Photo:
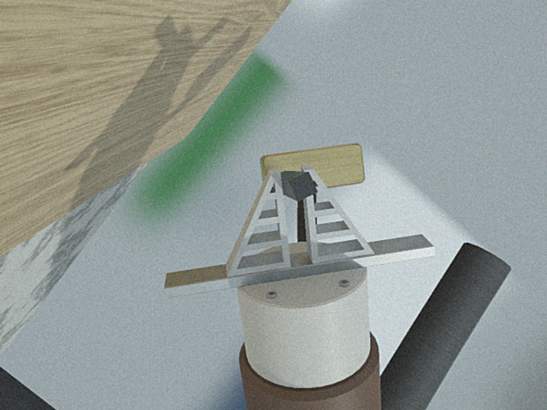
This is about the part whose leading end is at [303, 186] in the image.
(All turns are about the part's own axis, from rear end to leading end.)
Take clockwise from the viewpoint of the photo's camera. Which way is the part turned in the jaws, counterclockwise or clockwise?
Counterclockwise
